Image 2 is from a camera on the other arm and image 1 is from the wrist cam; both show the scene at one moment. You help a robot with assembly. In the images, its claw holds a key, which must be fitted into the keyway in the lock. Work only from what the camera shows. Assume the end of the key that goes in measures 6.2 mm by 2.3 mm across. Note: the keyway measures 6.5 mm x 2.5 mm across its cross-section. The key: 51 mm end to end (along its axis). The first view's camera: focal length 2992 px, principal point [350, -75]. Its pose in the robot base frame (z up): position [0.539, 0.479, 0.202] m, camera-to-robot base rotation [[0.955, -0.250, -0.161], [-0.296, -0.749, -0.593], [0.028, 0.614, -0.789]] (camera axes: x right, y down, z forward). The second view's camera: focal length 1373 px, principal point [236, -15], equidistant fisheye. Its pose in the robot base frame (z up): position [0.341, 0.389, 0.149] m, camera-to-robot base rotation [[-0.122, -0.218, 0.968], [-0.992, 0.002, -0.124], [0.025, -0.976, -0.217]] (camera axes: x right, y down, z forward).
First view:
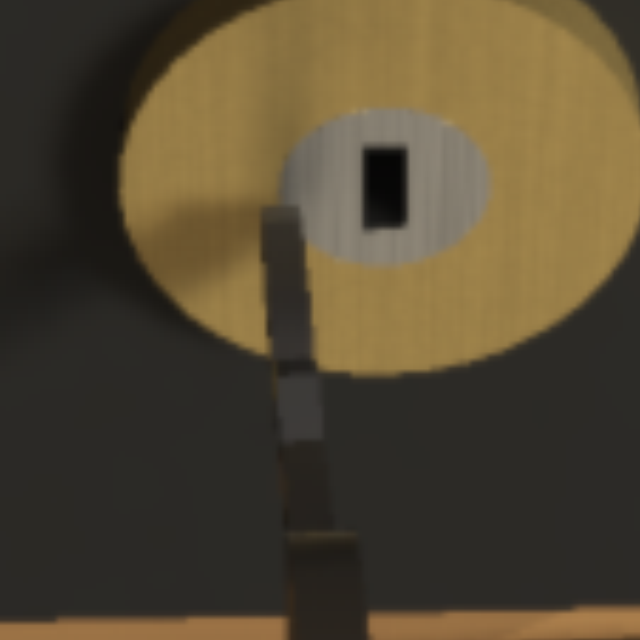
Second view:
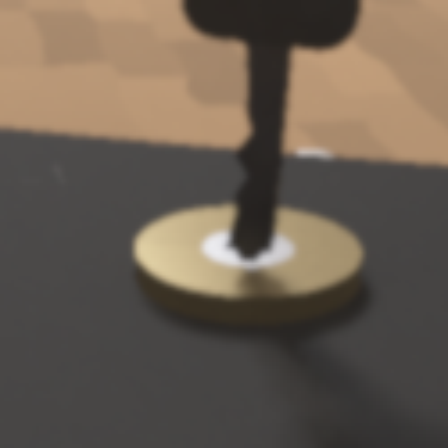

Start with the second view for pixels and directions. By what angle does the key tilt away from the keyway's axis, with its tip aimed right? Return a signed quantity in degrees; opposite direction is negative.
-3
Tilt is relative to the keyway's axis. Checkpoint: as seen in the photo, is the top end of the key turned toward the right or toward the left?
right
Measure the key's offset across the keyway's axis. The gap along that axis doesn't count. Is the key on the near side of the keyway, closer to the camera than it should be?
Yes
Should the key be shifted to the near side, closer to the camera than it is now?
No
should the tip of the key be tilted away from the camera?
yes
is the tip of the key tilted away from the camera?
no
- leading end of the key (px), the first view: [279, 217]
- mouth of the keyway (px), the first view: [384, 188]
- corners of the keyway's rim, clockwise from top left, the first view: [362, 146], [407, 145], [406, 228], [362, 229]
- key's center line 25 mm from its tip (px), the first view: [313, 572]
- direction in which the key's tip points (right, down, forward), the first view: [-0.09, -0.65, 0.76]
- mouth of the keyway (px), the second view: [248, 248]
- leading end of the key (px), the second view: [248, 258]
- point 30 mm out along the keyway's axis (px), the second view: [255, 32]
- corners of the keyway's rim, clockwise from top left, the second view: [226, 242], [273, 246], [270, 253], [223, 249]
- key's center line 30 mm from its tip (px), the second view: [268, 33]
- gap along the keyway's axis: 1 mm
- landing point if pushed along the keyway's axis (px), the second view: [248, 266]
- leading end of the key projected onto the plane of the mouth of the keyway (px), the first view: [279, 203]
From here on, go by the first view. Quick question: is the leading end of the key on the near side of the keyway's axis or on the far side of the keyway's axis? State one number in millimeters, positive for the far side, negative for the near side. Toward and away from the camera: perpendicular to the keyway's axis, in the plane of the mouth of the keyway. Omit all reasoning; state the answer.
1
